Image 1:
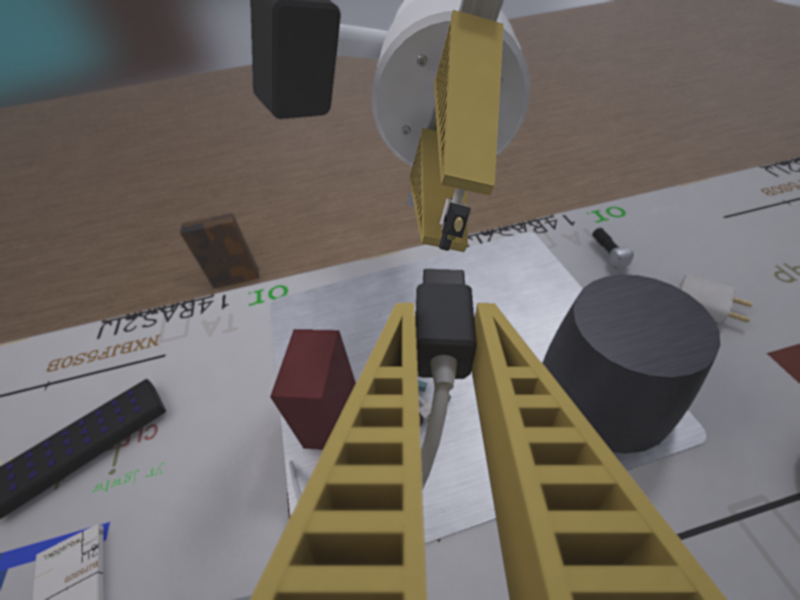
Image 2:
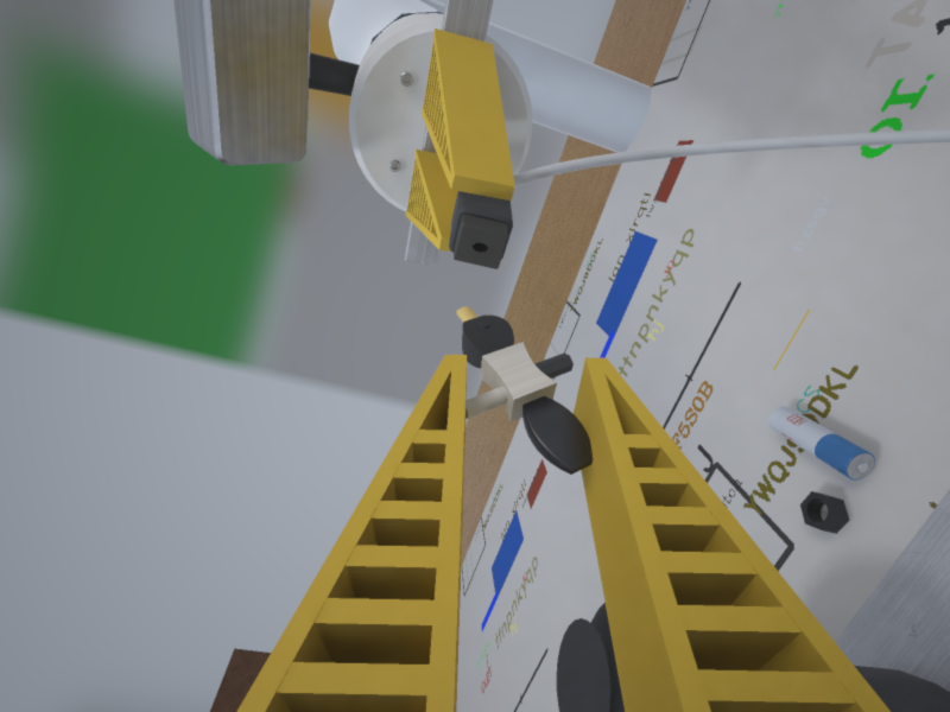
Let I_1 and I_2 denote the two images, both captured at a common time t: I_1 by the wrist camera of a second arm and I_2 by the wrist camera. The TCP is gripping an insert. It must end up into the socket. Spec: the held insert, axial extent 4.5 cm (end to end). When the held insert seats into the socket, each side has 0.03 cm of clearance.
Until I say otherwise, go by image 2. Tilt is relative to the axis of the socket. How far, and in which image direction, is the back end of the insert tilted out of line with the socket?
28.6° to the right
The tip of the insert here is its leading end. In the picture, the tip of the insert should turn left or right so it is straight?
right
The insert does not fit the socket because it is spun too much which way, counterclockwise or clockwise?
counterclockwise
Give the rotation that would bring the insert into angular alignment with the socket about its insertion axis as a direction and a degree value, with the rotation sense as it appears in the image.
clockwise 12.7 deg
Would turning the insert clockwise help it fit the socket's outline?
Yes.
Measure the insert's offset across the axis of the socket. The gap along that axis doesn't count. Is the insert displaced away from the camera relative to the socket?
Yes
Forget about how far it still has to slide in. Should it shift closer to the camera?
Yes
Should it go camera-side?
Yes.
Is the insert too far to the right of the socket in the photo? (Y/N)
N
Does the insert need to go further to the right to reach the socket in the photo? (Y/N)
Y
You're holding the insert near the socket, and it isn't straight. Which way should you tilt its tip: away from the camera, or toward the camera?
away
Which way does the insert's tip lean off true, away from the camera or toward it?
Toward
